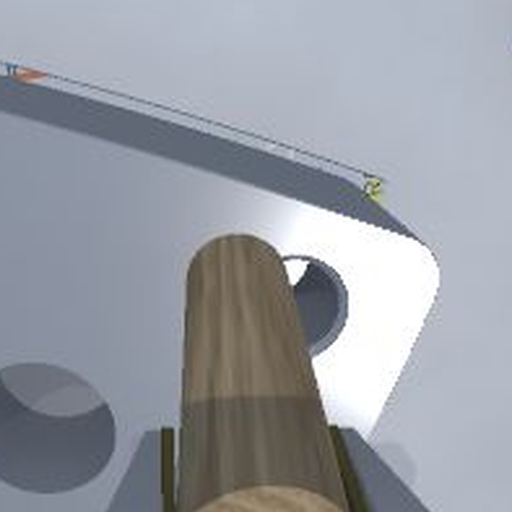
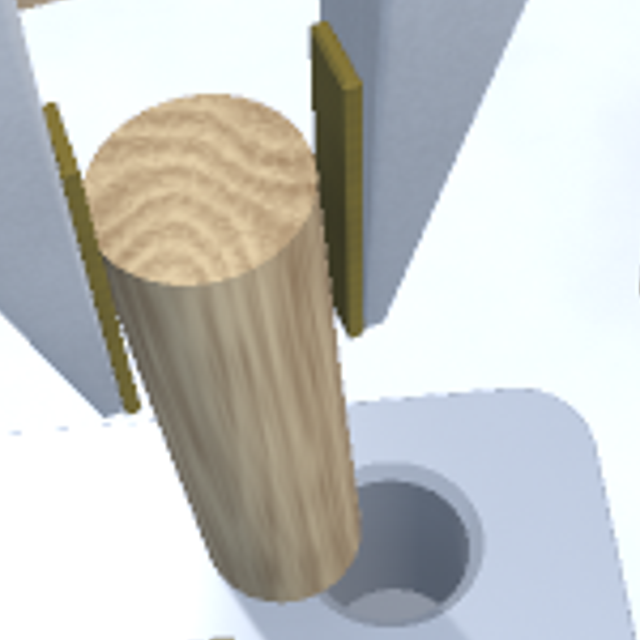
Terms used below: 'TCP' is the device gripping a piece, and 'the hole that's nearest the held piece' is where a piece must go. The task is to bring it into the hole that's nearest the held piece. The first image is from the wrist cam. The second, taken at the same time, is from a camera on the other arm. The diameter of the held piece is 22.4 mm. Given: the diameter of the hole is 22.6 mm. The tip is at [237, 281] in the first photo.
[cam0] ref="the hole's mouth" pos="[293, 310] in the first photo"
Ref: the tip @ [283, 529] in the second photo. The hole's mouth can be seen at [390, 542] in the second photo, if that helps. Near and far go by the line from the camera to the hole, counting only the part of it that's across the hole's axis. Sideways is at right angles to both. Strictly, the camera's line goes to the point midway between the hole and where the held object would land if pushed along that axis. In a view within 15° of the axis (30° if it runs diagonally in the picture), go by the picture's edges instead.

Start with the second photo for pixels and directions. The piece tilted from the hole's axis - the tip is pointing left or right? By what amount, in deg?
Right, 2 degrees
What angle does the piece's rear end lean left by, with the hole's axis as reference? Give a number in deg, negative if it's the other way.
2
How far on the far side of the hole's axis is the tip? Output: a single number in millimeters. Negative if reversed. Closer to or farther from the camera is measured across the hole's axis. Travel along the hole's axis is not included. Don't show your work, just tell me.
3.2
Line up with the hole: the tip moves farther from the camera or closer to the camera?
Closer
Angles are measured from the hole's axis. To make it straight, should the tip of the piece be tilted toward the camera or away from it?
The tip should be tilted 5° toward the camera.
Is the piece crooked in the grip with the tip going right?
Yes
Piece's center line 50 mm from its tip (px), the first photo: [251, 413]
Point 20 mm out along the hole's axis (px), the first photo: [311, 348]
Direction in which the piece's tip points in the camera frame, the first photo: [0.05, -0.44, 0.90]
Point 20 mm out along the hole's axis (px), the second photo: [388, 470]
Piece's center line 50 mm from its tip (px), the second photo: [237, 350]
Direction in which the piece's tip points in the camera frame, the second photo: [-0.01, 0.49, 0.87]
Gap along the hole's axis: 1.1 mm
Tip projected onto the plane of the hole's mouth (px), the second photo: [283, 532]
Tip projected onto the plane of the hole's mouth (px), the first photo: [236, 279]
